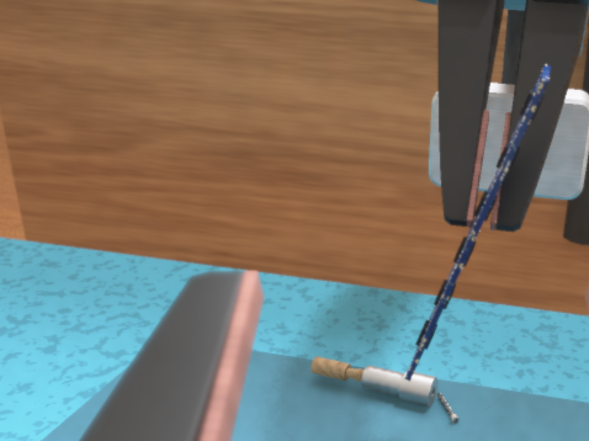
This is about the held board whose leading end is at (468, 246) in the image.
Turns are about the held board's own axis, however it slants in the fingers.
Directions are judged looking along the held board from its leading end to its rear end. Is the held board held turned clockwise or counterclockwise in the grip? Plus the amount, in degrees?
Clockwise, 19 degrees

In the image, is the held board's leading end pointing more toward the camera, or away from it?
Toward
